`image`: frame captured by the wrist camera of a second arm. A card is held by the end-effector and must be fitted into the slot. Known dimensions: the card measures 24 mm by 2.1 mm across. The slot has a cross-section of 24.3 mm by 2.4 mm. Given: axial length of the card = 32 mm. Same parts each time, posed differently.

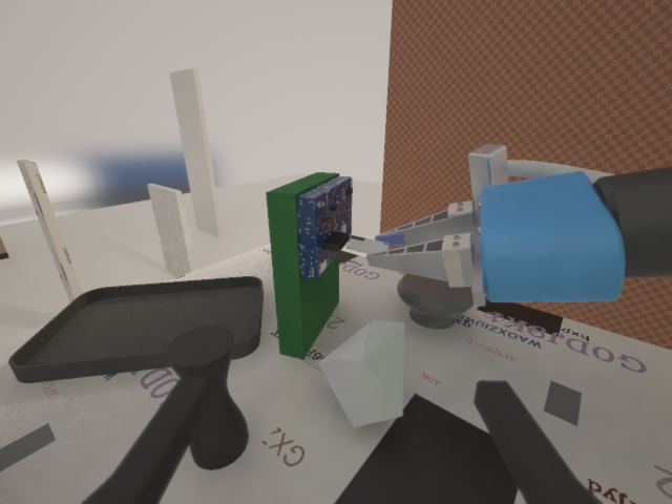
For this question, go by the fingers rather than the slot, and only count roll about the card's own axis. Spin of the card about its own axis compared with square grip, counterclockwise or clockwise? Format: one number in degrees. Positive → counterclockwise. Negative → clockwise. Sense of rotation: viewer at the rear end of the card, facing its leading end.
-13
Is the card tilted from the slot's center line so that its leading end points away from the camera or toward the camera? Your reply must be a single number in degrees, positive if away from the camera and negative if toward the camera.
-8
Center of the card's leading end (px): (349, 241)
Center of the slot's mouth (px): (344, 241)

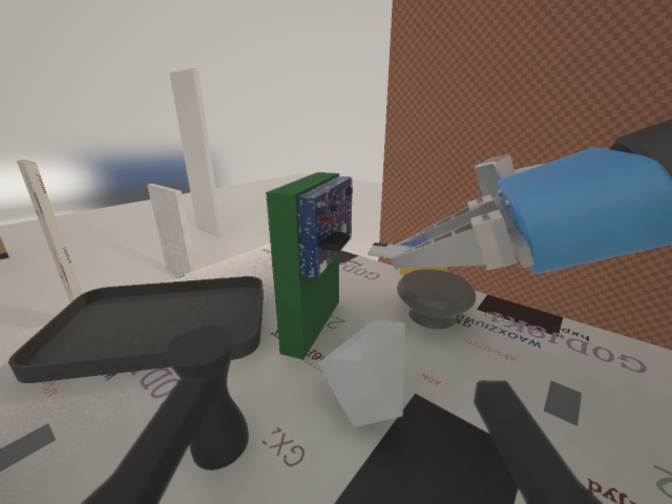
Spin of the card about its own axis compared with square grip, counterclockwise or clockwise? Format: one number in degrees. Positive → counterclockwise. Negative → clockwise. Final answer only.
0
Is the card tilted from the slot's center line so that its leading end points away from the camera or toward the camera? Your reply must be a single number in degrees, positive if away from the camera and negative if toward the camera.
0
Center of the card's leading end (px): (370, 248)
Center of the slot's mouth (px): (344, 241)

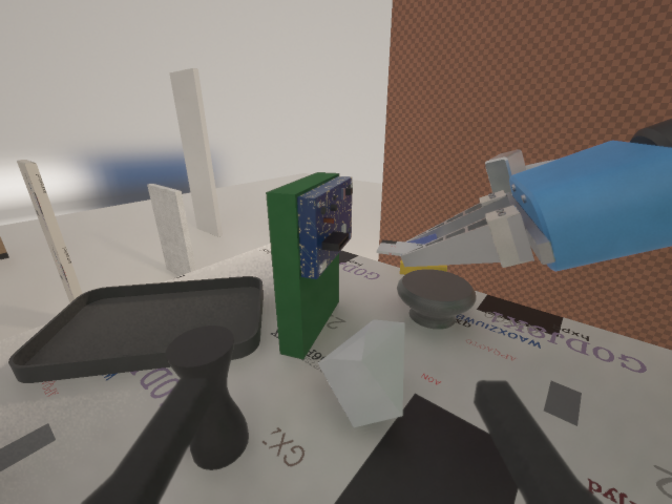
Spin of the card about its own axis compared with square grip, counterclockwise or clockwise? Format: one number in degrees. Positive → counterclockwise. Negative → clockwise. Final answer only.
0
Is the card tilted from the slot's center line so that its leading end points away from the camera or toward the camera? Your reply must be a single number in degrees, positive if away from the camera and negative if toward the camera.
0
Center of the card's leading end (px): (379, 246)
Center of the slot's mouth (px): (344, 241)
